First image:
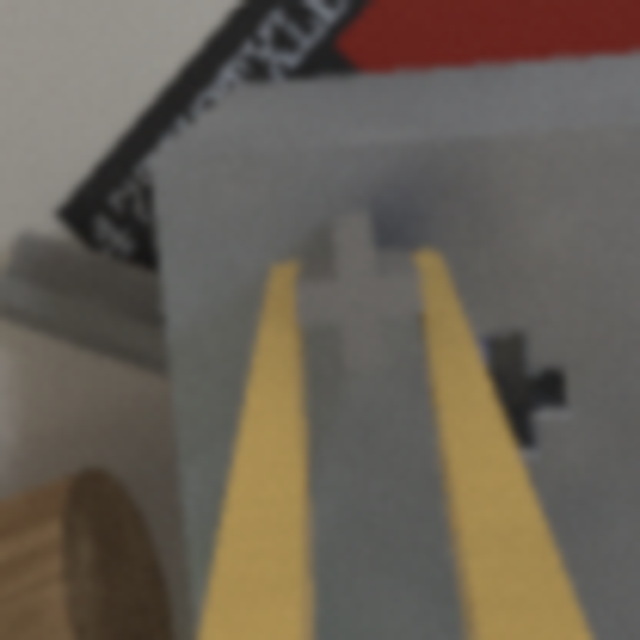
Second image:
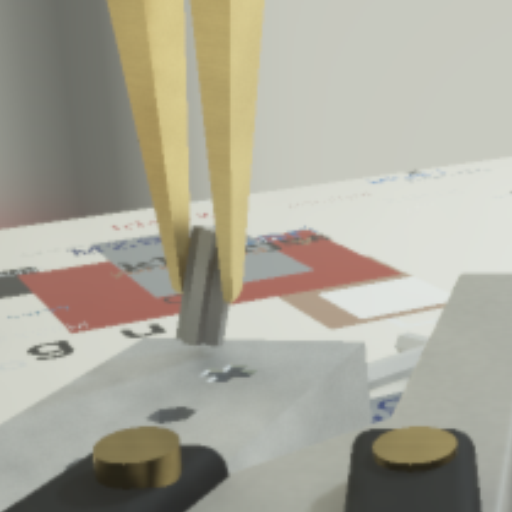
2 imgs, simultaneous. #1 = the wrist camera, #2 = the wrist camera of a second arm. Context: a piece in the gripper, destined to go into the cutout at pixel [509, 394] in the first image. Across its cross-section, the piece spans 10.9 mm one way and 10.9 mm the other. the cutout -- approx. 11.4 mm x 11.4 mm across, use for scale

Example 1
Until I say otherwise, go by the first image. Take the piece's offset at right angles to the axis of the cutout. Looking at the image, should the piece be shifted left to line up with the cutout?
No
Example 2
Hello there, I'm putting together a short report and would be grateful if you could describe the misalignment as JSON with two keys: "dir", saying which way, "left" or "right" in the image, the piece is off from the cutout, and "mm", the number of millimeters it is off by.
{"dir": "left", "mm": 18}
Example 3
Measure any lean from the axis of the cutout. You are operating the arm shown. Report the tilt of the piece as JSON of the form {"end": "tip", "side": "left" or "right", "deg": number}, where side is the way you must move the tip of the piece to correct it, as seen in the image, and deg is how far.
{"end": "tip", "side": "right", "deg": 5}
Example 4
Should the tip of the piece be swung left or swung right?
It should be swung right.
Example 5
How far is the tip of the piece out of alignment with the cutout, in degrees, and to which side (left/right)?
5 degrees, left
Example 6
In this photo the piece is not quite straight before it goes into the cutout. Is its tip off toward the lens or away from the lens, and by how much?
Away from the lens, 14°
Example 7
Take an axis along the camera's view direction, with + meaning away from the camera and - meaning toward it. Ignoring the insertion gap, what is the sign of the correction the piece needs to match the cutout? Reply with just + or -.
+
